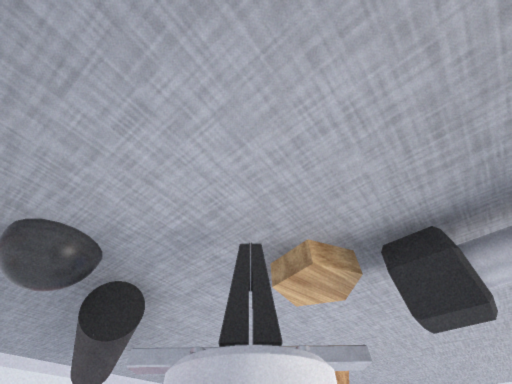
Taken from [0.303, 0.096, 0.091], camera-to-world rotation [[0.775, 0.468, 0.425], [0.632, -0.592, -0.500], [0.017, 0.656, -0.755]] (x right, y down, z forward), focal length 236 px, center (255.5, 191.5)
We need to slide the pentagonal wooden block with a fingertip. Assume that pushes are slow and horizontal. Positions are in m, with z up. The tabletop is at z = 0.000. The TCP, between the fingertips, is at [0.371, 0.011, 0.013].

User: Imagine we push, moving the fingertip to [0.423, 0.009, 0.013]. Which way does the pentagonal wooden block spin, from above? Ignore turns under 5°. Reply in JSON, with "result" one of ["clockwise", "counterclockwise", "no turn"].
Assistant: {"result": "no turn"}

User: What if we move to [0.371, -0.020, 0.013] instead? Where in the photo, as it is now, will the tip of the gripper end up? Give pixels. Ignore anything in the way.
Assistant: [219, 271]
